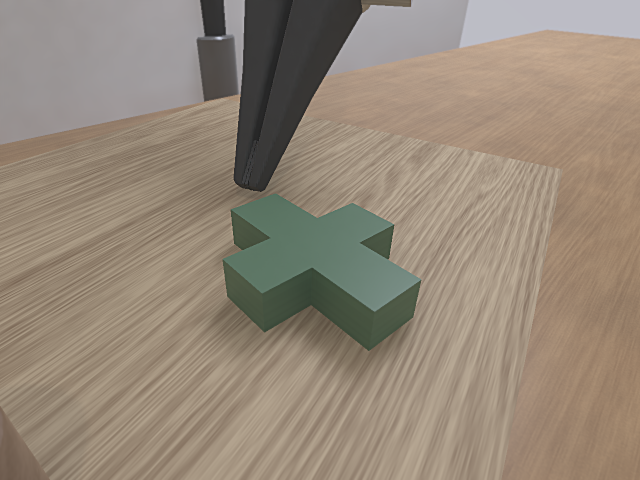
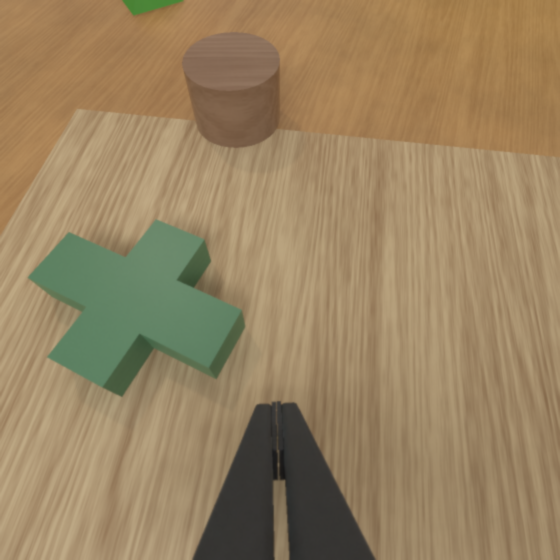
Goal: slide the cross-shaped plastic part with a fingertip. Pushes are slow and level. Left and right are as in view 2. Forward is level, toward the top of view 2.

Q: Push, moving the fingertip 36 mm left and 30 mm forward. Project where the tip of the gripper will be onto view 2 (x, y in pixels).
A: (188, 337)

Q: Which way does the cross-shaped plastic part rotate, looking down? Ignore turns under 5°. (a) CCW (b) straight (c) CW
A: b
